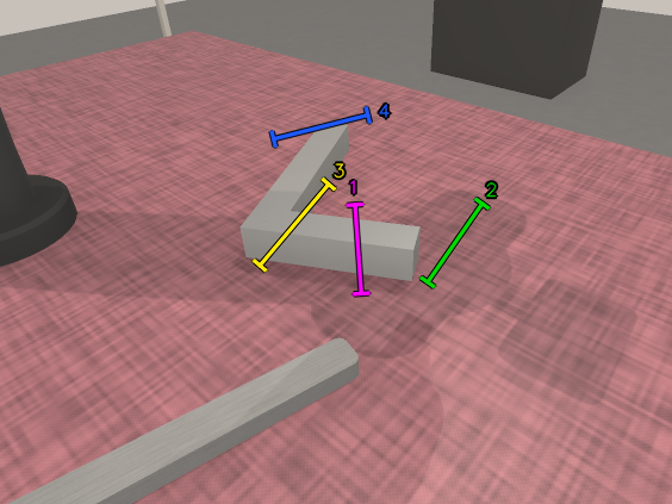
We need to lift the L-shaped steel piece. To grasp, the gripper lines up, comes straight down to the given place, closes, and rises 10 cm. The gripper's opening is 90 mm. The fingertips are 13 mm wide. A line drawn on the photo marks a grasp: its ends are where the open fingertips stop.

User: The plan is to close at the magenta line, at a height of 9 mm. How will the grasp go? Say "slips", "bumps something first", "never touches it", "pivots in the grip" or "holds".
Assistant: pivots in the grip
